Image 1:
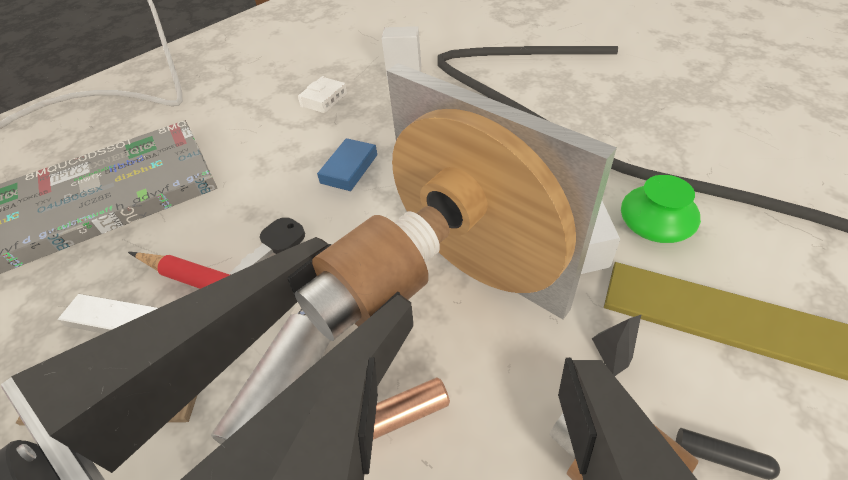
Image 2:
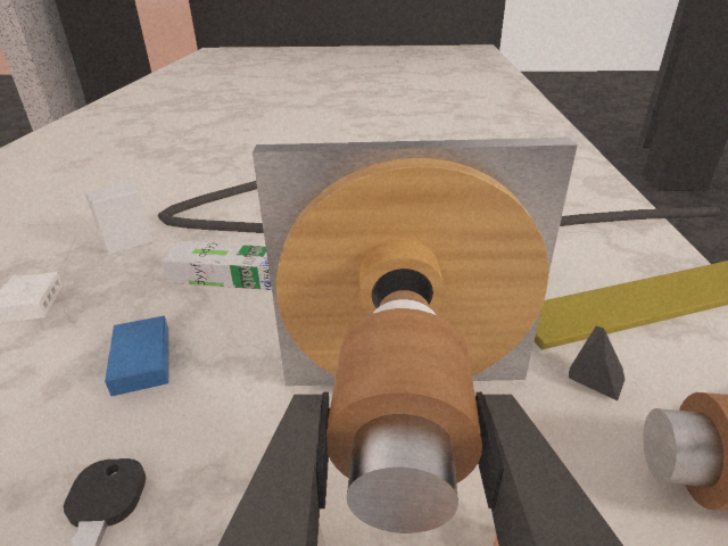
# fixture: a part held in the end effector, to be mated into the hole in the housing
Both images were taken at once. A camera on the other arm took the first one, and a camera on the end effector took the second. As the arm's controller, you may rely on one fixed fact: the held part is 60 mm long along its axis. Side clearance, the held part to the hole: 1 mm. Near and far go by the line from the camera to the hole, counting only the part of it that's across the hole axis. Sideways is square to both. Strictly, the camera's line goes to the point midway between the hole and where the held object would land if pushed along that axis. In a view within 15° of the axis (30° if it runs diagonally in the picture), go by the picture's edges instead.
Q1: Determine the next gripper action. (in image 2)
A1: Swing the part's rear end 5.5° to the right, pivoting on its leading end. Move the part 2 mm toward the viewer. Then push it straight in.
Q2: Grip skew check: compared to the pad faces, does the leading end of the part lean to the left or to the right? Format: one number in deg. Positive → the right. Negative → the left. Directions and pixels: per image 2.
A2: +4.5
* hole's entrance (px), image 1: [444, 210]
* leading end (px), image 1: [436, 221]
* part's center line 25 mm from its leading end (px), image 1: [389, 257]
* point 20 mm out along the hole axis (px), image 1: [411, 240]
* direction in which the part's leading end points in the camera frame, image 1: [0.70, -0.56, 0.44]
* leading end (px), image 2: [404, 310]
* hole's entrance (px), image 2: [402, 294]
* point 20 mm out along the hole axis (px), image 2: [408, 338]
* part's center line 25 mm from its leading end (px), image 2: [403, 371]
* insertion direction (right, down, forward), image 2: [-0.02, -0.54, 0.84]
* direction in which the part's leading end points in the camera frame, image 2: [0.08, -0.54, 0.84]
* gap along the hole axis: 5 mm
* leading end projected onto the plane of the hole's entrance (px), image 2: [402, 299]
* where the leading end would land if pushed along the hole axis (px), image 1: [444, 213]
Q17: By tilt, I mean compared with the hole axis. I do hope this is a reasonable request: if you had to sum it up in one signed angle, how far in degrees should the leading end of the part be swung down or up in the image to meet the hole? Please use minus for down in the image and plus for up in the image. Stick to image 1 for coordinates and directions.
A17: +4.7°
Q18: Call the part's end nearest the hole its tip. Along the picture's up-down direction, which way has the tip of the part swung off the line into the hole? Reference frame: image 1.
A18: Downward
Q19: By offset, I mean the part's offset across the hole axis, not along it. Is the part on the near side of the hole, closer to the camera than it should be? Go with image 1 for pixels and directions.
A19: No
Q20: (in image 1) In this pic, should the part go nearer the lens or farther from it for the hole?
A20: Nearer
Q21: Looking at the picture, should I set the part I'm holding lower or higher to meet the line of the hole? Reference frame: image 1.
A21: higher
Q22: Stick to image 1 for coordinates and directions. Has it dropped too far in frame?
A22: Yes
